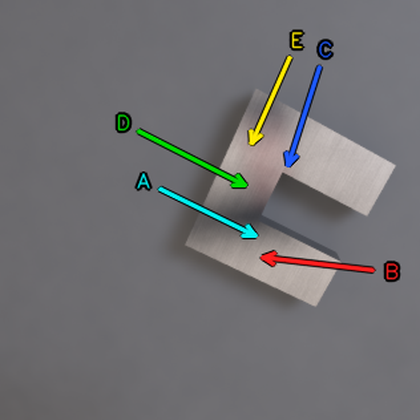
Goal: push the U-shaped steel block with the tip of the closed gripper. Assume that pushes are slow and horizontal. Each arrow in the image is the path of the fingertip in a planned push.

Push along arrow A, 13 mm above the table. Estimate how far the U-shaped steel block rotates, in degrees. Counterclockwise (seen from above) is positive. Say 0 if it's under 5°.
30
